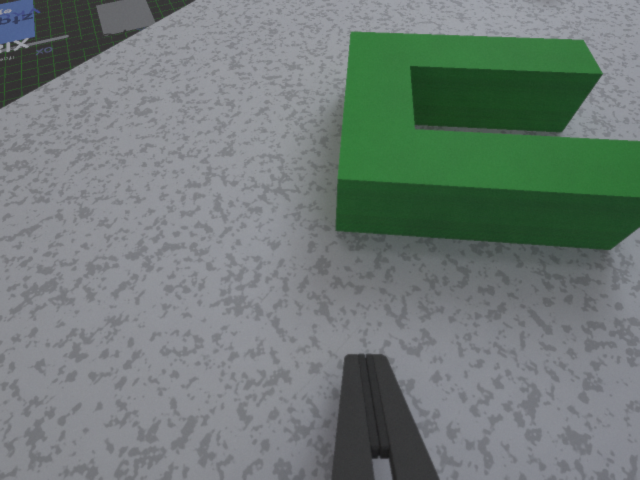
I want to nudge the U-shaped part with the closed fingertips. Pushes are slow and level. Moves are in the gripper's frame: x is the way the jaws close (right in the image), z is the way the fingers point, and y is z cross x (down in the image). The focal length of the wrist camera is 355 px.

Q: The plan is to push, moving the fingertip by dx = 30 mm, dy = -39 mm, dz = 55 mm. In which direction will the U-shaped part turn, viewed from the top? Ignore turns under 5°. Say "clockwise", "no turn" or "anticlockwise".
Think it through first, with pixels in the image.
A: The push goes from (364, 358) to (426, 192).
In the image, it goes mostly up.
The center of mass is at (451, 128). Projected to the push's height, it's at (445, 145).
The push's line passes through the center of mass.
Pushing up, through the center of mass, slides it with almost no turn.
Answer: no turn

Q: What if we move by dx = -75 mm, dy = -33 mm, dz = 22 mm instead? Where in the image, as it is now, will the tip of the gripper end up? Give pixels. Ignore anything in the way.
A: (136, 234)
